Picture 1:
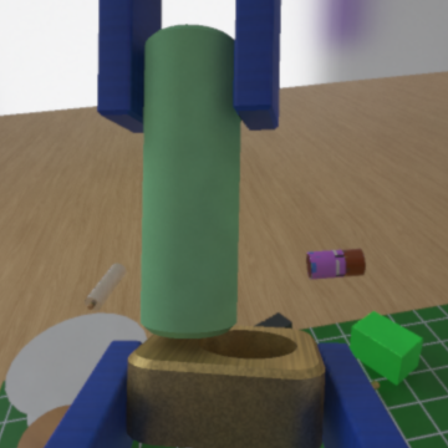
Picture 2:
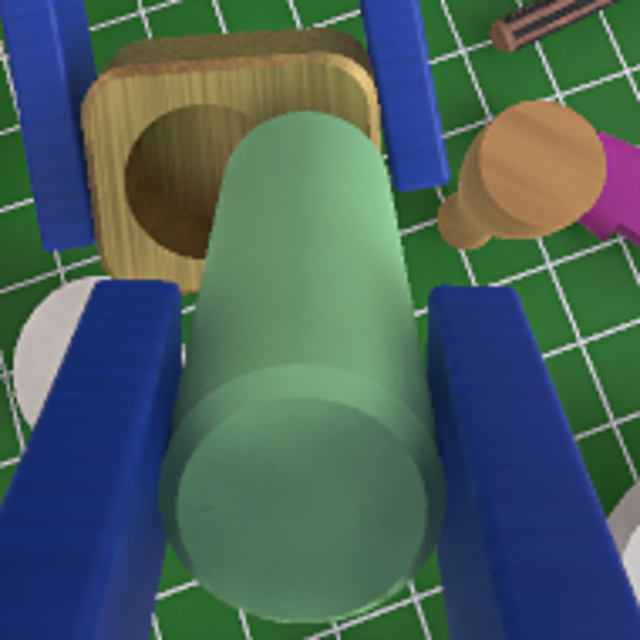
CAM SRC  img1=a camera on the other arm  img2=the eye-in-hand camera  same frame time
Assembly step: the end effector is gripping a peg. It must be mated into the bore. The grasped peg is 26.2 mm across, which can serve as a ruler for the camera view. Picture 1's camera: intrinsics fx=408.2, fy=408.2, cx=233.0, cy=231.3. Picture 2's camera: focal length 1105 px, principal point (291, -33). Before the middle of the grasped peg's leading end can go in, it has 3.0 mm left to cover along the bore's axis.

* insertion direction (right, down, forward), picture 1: [-0.03, 1.00, 0.02]
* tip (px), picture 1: (189, 327)
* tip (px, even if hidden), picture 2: (306, 187)

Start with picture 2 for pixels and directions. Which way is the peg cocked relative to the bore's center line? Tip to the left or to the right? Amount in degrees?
left, 1°

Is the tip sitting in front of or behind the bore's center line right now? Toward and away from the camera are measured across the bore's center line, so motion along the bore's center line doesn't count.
in front

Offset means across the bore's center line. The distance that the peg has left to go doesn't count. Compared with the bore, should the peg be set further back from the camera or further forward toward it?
Further back
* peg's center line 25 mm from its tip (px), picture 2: (305, 256)
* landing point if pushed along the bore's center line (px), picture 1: (188, 338)
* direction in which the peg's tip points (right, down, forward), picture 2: [0.02, -0.18, 0.98]

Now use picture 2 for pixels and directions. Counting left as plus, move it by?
15.8 mm

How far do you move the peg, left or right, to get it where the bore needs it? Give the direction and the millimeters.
15.8 mm left
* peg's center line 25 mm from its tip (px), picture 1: (190, 236)
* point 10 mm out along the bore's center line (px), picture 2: (199, 207)
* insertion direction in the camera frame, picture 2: [0.03, -0.18, 0.98]
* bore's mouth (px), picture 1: (247, 342)
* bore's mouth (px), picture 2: (206, 183)
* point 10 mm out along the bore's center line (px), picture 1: (248, 305)
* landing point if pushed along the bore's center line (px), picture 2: (306, 180)

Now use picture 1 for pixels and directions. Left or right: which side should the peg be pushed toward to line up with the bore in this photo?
right
